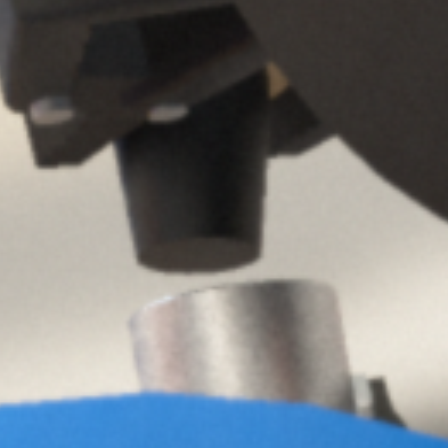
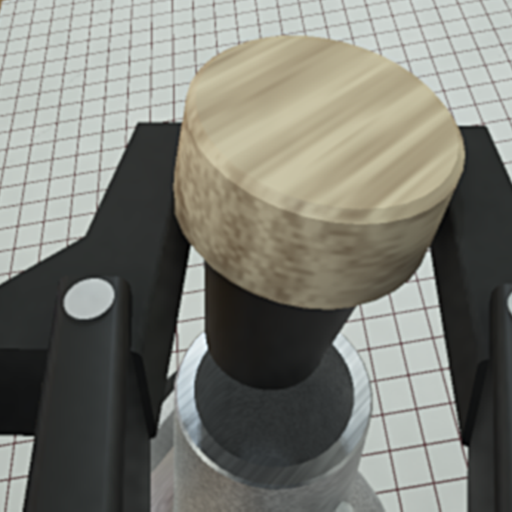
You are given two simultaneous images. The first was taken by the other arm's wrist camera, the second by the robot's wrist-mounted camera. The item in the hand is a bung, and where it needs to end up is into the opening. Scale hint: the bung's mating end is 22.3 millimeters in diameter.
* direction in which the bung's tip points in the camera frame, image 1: [0.09, 0.98, -0.16]
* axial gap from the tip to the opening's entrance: 8 mm
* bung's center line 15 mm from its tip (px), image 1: (192, 151)
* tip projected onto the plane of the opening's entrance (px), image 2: (261, 366)

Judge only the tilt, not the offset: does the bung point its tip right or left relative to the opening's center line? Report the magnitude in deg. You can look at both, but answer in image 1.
5° left

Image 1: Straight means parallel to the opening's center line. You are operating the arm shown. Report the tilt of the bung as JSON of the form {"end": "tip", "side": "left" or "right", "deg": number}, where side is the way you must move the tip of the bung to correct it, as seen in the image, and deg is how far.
{"end": "tip", "side": "right", "deg": 5}

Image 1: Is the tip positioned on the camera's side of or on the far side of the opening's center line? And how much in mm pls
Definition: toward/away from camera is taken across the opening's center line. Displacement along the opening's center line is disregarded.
1 mm to the far side

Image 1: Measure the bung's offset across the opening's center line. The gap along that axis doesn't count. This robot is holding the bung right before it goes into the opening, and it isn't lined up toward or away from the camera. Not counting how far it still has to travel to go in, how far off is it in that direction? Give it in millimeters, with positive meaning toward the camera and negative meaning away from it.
-1 mm
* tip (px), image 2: (265, 334)

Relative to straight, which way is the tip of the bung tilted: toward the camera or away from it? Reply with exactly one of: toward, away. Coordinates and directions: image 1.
toward
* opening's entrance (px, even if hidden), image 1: (233, 305)
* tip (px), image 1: (199, 257)
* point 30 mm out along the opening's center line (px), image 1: (197, 90)
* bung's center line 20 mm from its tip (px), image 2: (292, 237)
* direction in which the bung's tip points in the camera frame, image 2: [-0.19, 0.81, 0.56]
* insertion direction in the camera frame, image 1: [0.18, 0.98, -0.09]
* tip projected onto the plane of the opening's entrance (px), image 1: (208, 311)
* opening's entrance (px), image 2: (274, 386)

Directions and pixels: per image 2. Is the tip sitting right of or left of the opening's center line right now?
left

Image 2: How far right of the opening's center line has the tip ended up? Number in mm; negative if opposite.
-2
